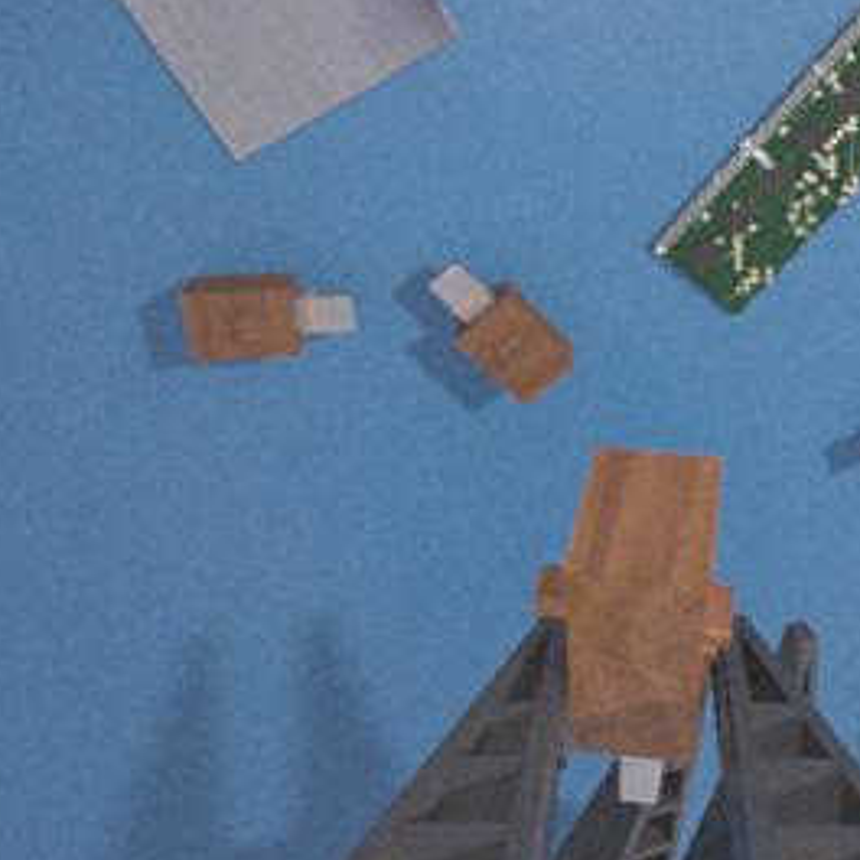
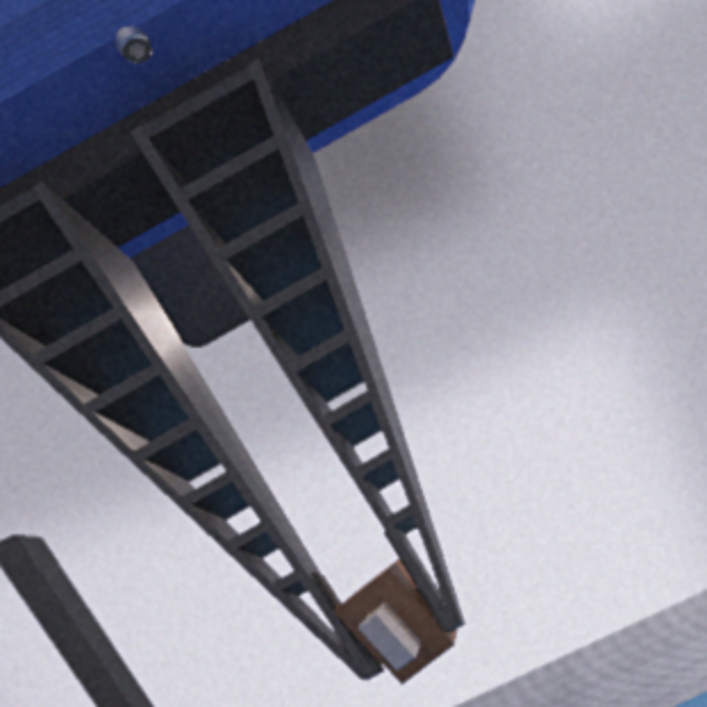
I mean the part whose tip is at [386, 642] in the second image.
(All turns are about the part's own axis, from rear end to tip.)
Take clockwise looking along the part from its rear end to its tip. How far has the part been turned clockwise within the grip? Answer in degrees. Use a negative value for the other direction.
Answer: 7

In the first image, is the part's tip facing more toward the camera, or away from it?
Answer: Away

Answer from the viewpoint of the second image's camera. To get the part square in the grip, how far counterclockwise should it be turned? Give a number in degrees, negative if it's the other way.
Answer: -7
